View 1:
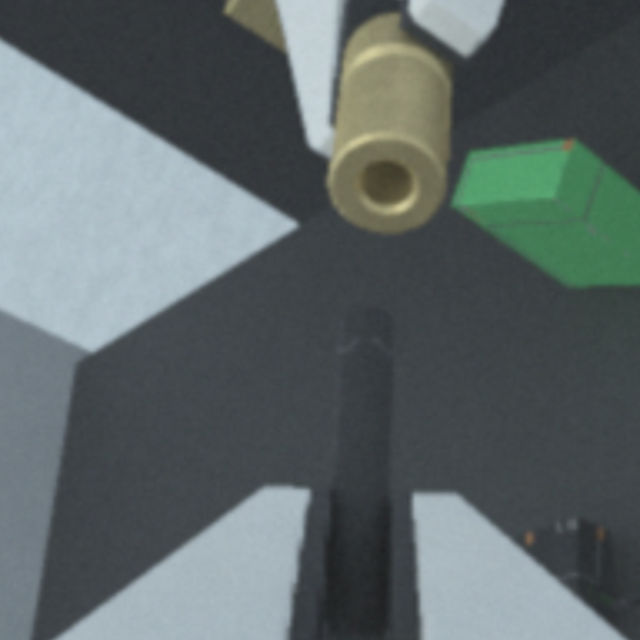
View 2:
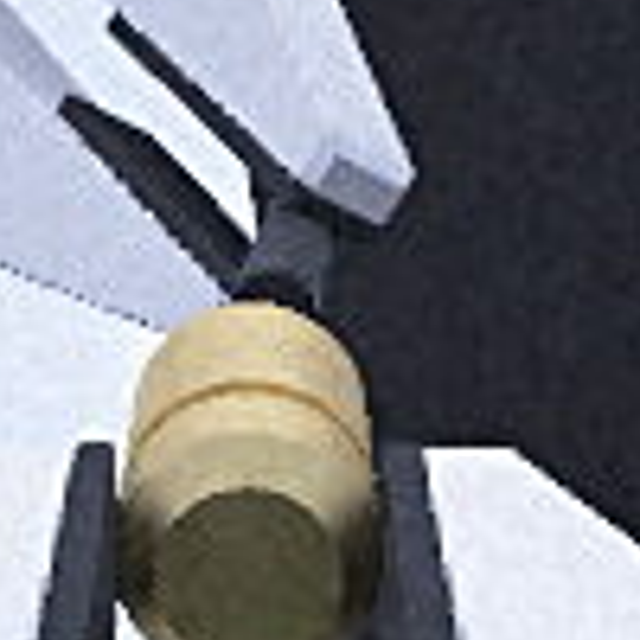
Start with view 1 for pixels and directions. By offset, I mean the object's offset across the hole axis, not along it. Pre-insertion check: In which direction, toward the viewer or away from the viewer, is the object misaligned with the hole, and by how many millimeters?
Away from the viewer, 1.2 mm

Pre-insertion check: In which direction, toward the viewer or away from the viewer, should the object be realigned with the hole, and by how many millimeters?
Toward the viewer, 1.2 mm

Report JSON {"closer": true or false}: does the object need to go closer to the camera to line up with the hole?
{"closer": true}

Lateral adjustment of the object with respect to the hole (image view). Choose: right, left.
Right

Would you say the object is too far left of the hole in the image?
Yes

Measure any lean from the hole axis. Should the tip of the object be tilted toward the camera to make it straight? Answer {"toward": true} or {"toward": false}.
{"toward": false}

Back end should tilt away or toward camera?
toward

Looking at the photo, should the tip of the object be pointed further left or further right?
It should be pointed further right.
